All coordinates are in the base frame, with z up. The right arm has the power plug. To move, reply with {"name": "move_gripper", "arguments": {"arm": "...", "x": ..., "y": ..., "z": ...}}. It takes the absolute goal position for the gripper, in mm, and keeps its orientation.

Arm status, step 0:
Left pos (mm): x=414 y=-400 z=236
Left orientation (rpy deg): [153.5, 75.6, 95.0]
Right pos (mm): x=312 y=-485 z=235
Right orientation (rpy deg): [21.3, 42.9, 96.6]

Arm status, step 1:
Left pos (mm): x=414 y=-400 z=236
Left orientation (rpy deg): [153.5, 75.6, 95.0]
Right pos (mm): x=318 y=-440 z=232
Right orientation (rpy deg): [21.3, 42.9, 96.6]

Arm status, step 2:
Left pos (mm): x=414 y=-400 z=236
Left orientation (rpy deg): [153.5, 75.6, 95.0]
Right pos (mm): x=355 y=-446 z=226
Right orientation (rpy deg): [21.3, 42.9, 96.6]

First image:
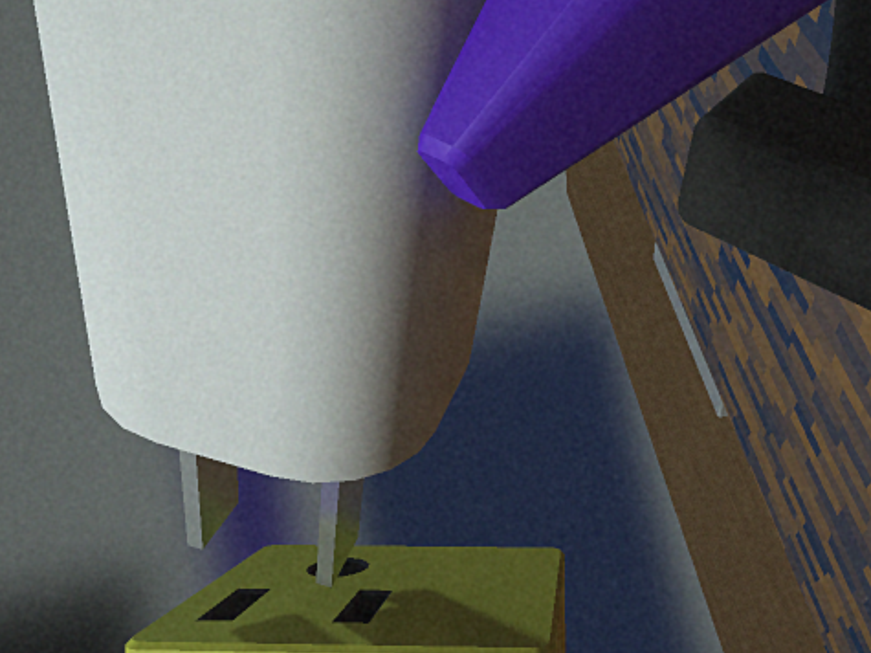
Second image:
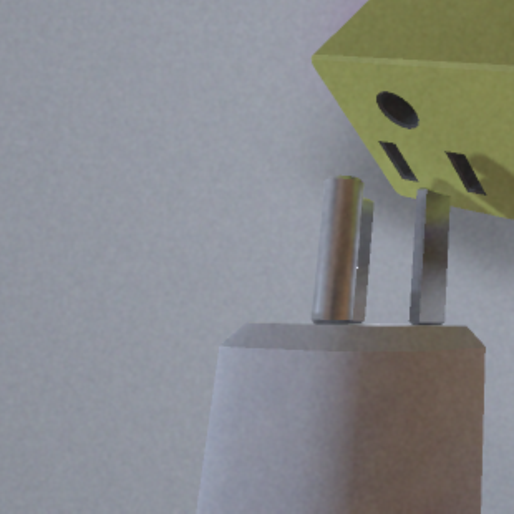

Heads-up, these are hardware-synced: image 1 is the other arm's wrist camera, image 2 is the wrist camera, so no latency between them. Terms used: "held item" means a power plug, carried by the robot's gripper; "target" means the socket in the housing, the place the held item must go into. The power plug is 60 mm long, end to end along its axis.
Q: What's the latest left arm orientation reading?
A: [153.5, 75.6, 95.0]

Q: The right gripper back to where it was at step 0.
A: {"name": "move_gripper", "arguments": {"arm": "right", "x": 312, "y": -485, "z": 235}}

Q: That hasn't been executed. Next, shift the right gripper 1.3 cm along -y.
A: {"name": "move_gripper", "arguments": {"arm": "right", "x": 355, "y": -459, "z": 226}}
